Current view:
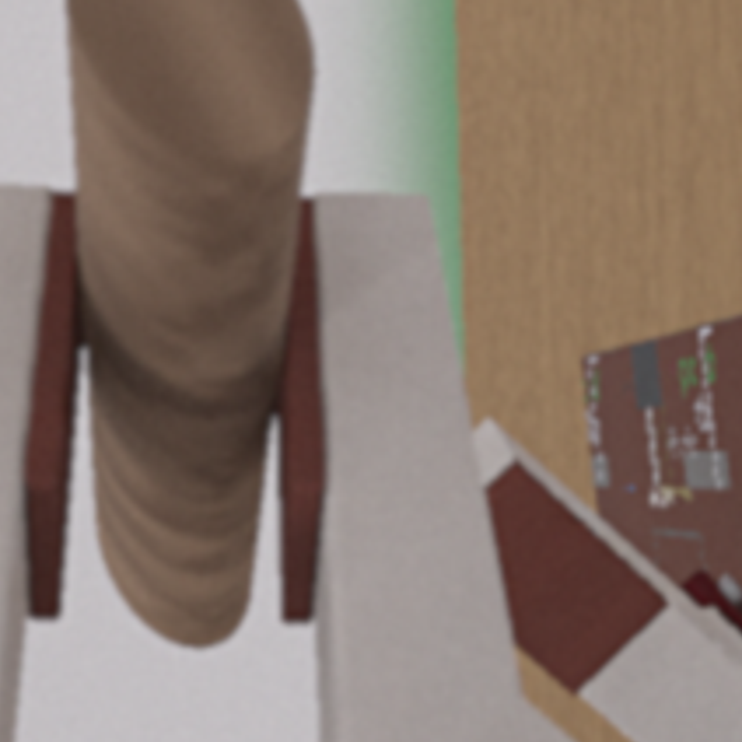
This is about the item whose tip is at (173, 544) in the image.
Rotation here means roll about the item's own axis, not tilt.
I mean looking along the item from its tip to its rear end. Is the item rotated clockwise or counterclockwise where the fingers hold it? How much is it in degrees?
Clockwise, 27 degrees

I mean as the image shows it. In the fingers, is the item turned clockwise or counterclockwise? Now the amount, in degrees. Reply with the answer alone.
Counterclockwise, 27 degrees

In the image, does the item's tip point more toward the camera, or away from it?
Away

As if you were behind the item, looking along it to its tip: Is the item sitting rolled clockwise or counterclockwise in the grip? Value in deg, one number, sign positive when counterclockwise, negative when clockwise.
+27
